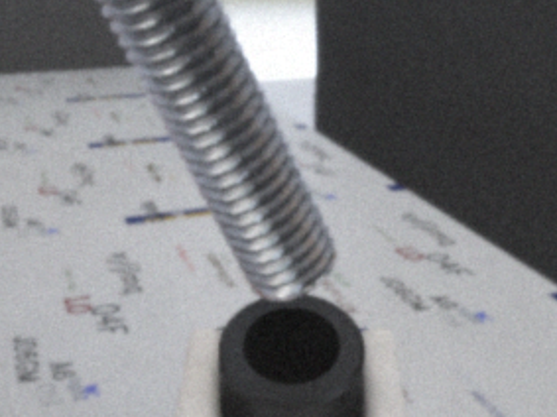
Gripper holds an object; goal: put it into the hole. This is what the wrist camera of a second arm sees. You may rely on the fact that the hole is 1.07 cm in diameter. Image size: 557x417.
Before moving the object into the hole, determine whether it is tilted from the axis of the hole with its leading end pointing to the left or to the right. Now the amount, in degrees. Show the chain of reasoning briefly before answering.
Leading end at (293, 265)
30 mm back along its center line: (173, 26)
If it were straight, that would be at (294, 3)
The difference has a component of 120.7 px to the left
At about 11.2 px/mm, that's 120.7 / 11.2 = 10.8 mm
Its rear end leans asin(10.8 / 30) = 21° that way, so its leading end points to the right
Answer: right, 21°

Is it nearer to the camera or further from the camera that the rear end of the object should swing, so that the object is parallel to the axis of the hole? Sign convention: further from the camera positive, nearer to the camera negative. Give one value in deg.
1

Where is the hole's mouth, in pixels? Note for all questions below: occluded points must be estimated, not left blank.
(291, 344)

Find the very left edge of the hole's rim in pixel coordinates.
(242, 344)

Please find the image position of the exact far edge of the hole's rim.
(291, 307)

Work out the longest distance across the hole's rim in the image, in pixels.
97 px

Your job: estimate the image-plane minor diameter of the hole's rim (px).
77 px

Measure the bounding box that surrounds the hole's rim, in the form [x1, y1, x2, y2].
[242, 307, 340, 384]

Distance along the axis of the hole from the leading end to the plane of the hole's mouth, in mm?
10.9 mm

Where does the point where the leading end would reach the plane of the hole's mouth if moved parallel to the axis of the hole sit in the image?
(293, 343)
